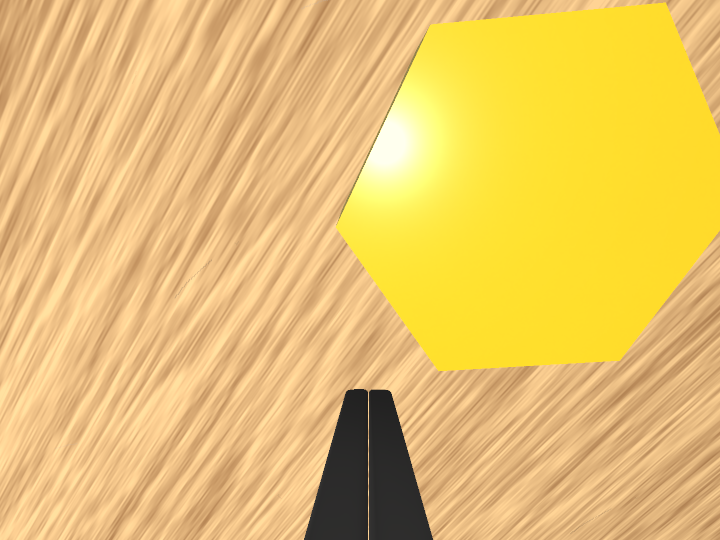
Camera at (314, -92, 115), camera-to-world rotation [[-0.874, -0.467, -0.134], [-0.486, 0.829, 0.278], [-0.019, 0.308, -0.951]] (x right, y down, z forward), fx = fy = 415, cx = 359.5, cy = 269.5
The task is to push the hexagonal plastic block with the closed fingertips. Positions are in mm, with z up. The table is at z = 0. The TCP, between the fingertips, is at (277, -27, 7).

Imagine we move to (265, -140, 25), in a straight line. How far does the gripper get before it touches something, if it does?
About 19 mm
